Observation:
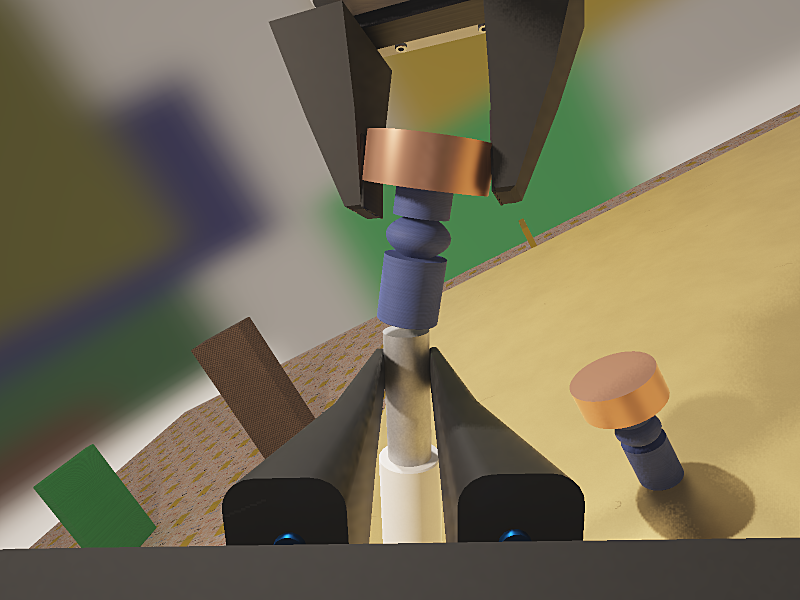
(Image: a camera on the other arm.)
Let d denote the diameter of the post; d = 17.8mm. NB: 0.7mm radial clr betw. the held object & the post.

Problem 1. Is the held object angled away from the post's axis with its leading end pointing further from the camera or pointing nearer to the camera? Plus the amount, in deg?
2 deg further
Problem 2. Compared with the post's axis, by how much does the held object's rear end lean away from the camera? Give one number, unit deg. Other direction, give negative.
-2
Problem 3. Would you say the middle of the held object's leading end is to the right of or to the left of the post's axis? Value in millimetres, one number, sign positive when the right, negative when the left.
0.6
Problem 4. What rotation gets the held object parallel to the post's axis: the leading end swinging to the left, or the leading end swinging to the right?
Right
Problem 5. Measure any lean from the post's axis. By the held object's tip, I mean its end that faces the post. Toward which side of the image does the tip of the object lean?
Left
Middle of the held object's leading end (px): [407, 319]
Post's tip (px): [406, 330]
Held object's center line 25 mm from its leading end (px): [416, 254]
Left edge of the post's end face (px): [382, 331]
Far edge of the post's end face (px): [405, 324]
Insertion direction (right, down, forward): [0.03, 0.97, 0.22]
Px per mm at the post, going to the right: 2.6
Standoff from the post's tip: 4.9 mm
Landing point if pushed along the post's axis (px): [407, 332]
